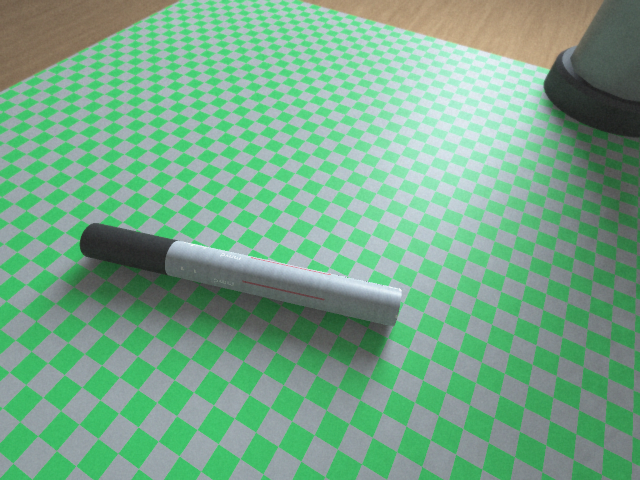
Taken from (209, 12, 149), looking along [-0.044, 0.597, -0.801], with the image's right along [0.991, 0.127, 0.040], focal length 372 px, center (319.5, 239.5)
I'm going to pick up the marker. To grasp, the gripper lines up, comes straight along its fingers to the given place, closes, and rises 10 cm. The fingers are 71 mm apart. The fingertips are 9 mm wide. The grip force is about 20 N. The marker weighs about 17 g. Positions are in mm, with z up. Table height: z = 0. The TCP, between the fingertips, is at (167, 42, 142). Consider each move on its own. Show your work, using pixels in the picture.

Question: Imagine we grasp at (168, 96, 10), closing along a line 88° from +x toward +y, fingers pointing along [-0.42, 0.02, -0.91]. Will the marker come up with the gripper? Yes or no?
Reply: Open fingertips: (213, 342) and (261, 206)
Their height above the table: 10 mm
Way in: clear.
The fingers overlap it by 9 mm from their tips.
Width at the pads: 15 mm
Once gripped, the pads press on it about 5° from head-on.
Weight: about 17 g
Center of mass: (237, 272)
The pads can hold that.
Answer: Yes

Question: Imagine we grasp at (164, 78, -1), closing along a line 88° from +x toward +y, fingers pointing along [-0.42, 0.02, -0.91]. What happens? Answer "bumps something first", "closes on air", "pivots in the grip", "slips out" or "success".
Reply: Open fingertips: (193, 399) and (247, 248)
Their height above the table: -1 mm
Way in: a finger hits the table at (198, 414).
Answer: bumps something first

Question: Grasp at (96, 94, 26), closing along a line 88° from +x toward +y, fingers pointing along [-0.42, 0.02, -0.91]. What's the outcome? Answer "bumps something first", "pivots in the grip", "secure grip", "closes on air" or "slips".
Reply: Open fingertips: (2, 303) and (105, 167)
Their height above the table: 26 mm
Way in: clear.
Between the pads: nothing. They close 20 mm to the side of it.
Answer: closes on air
